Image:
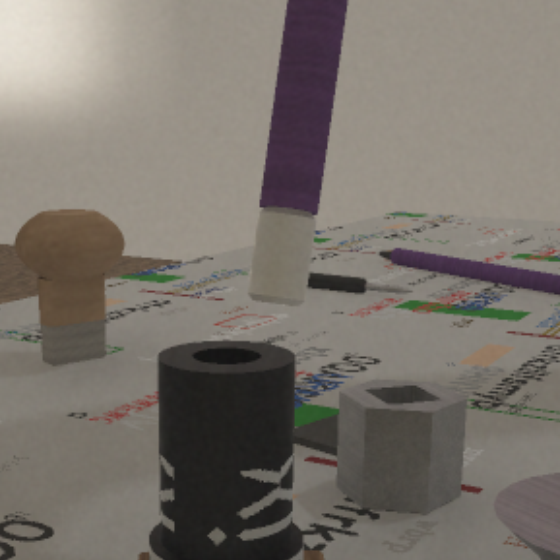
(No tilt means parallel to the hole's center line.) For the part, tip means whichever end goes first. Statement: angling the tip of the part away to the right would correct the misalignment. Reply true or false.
true

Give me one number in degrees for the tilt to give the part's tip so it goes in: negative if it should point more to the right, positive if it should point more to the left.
-7°

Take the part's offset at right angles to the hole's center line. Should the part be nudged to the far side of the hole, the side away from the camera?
Yes

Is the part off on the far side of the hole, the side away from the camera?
No

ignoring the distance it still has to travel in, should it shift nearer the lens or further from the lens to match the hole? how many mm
further from the lens, 6.2 mm

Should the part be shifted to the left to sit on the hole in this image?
Yes

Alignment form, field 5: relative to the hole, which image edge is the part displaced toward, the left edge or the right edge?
Right edge

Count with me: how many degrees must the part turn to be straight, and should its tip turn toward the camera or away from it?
11 degrees, away from the camera.
